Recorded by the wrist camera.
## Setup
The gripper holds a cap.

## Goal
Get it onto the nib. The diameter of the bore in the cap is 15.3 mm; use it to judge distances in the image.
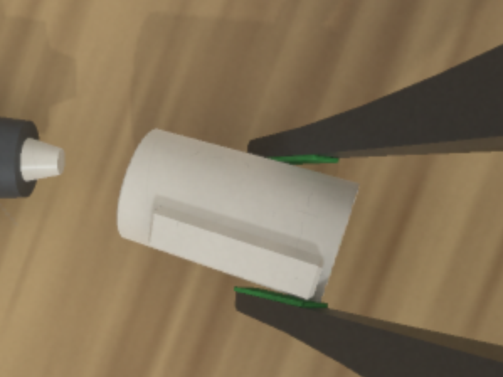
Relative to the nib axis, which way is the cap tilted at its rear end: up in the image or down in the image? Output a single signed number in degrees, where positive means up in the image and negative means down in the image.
-12
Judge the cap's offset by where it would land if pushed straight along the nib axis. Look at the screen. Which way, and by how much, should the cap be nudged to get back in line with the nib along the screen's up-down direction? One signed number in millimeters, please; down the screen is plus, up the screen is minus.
-2.6 mm
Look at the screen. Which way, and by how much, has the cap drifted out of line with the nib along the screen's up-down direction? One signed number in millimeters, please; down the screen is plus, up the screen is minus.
+2.6 mm
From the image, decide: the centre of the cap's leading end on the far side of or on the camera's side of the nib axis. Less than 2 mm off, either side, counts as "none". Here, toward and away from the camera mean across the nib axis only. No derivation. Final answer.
none
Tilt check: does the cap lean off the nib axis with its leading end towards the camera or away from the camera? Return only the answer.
Away
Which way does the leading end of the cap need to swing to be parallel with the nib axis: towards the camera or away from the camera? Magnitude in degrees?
Towards, 7°
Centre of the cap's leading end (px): [140, 183]
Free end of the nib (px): [61, 161]
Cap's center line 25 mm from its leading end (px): [305, 233]
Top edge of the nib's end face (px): [62, 148]
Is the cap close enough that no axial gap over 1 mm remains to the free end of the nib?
No
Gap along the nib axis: 13.1 mm
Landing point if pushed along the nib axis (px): [59, 177]
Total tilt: 14°
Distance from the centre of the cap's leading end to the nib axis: 2.6 mm
